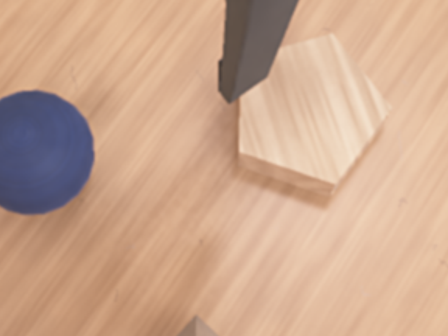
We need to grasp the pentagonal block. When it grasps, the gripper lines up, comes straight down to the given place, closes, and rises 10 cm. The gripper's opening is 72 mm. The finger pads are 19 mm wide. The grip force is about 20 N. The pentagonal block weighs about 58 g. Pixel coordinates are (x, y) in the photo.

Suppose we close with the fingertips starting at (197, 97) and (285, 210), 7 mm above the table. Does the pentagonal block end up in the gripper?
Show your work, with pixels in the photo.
Way in: clear.
The fingers overlap it by 18 mm from their tips.
They only catch its edge, so the first finger pushes it aside.
Answer: No.
